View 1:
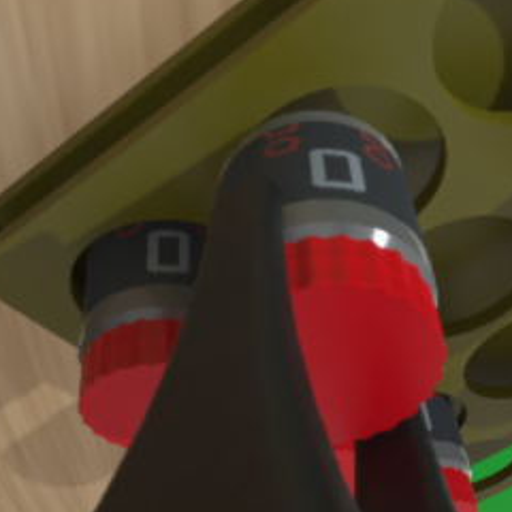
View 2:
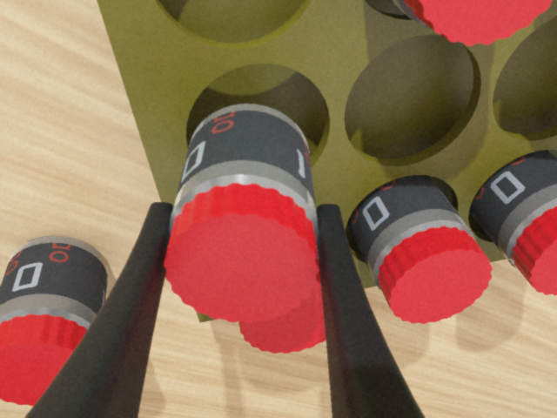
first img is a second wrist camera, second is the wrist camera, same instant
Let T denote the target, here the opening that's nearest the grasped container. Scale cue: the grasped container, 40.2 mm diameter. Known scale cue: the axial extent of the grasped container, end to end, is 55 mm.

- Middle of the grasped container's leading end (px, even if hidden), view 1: (310, 188)
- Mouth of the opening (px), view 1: (341, 175)
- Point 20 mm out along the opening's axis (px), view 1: (358, 239)
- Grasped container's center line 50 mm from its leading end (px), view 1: (325, 352)
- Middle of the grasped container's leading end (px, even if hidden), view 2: (249, 156)
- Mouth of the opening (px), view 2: (259, 134)
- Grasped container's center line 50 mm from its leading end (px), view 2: (242, 259)
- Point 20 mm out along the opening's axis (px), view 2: (269, 166)
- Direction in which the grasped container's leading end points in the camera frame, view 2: [0.00, -0.63, 0.78]
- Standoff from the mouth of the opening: 3 mm
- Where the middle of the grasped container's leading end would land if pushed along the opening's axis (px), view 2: (248, 151)
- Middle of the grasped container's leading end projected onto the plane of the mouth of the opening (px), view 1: (308, 178)

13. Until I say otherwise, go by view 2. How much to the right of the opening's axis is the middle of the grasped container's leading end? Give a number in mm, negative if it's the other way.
-5

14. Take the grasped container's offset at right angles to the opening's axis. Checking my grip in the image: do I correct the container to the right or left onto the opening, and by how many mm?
Right, 5 mm

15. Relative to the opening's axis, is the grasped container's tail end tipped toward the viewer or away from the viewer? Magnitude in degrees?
Toward, 3 degrees

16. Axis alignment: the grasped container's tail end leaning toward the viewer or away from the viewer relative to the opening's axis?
Toward

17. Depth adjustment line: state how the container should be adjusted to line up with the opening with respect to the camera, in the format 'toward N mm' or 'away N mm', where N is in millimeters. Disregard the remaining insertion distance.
toward 5 mm

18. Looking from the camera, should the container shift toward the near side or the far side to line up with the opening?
Near side
